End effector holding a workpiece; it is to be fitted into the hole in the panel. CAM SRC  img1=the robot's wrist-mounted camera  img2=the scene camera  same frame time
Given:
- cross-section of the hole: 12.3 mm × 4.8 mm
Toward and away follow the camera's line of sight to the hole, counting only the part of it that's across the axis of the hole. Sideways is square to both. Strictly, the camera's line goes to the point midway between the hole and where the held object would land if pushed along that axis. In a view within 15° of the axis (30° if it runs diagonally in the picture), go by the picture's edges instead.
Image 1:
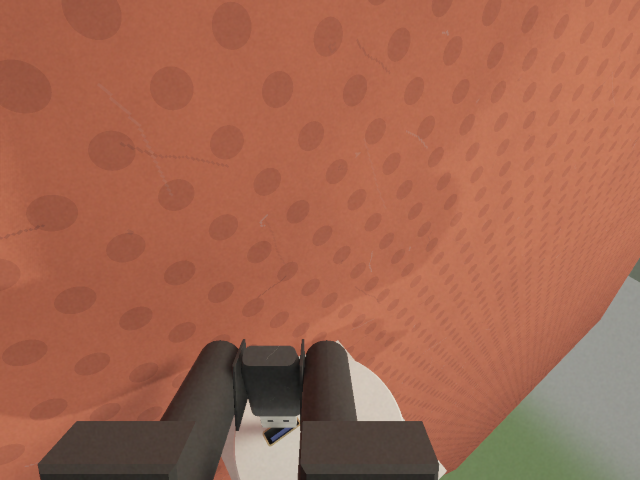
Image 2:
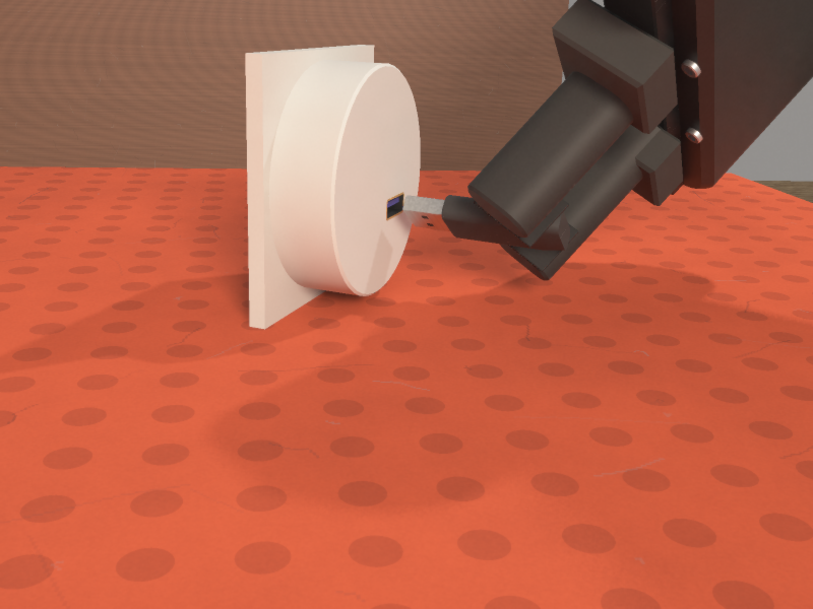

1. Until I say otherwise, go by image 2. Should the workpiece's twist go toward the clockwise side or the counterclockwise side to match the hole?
counterclockwise

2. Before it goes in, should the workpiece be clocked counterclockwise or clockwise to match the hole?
counterclockwise

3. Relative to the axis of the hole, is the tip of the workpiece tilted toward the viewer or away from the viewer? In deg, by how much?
3° away

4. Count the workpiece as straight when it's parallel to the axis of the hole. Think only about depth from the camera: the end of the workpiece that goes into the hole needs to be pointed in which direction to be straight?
Toward the camera

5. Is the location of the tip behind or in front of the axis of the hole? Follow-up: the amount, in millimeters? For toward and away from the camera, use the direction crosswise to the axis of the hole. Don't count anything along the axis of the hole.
0 mm
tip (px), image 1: (279, 421)
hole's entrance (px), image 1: (281, 428)
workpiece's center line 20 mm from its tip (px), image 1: (275, 394)
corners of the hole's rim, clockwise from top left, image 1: (263, 433), (292, 412), (299, 423), (270, 445)
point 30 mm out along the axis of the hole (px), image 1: (271, 391)
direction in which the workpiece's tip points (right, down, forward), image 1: [0.00, 0.75, 0.66]
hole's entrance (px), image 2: (395, 206)
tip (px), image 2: (410, 211)
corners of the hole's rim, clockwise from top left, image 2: (387, 201), (403, 193), (402, 210), (386, 219)
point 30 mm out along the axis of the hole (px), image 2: (499, 218)
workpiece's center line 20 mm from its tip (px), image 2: (479, 220)
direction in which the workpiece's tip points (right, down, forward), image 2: [-0.91, -0.16, 0.37]
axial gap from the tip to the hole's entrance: 5 mm
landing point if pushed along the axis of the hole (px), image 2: (394, 209)
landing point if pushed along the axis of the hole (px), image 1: (281, 426)

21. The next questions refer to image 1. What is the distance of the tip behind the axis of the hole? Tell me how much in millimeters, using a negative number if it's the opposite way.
+1
